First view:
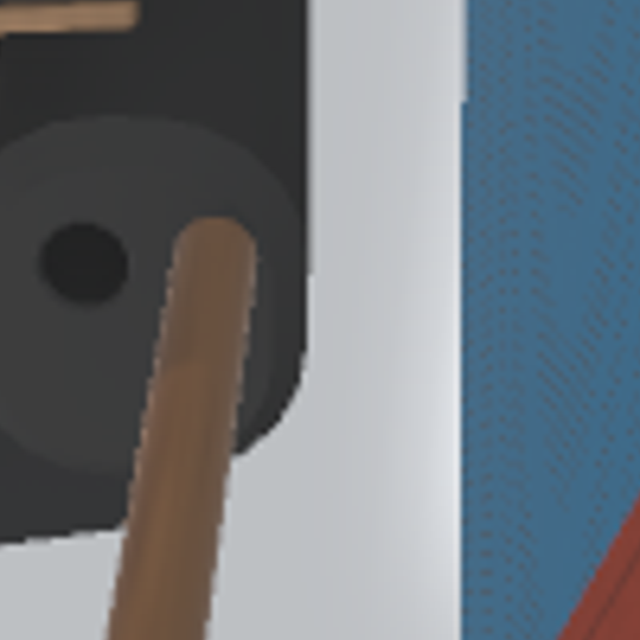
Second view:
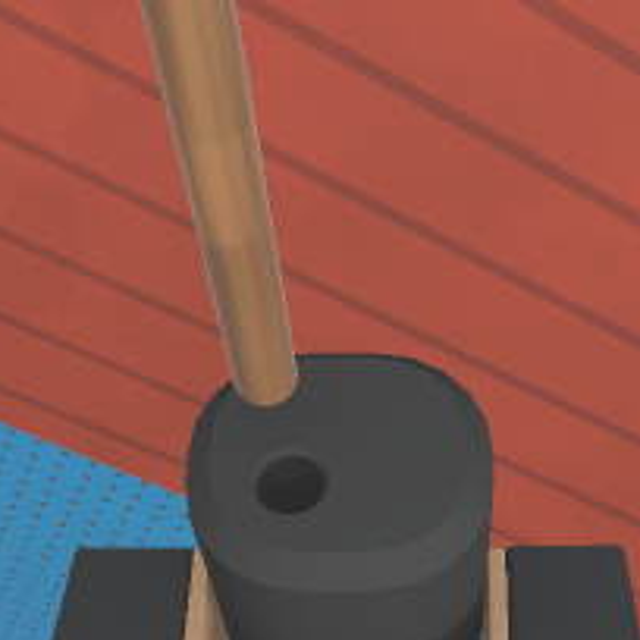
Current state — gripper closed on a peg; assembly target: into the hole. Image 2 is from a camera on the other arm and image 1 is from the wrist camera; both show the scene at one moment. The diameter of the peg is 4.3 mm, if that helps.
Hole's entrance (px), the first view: [85, 267]
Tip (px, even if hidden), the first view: [216, 251]
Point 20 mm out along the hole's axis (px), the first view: [60, 470]
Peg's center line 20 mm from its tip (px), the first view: [184, 455]
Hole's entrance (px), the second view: [290, 481]
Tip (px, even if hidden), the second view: [266, 382]
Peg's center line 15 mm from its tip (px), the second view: [235, 230]
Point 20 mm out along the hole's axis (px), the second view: [251, 272]
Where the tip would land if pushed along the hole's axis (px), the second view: [269, 393]
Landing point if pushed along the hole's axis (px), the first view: [217, 239]
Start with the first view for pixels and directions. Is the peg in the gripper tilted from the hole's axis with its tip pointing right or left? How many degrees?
3° right
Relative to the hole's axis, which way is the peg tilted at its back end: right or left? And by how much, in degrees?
3° left
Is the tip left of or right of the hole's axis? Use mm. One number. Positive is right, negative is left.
6.8
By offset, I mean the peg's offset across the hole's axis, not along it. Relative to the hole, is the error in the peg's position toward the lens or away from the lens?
Toward the lens
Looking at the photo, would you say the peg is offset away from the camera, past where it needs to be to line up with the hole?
No
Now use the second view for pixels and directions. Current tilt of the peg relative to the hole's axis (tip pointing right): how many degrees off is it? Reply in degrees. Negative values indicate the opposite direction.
1
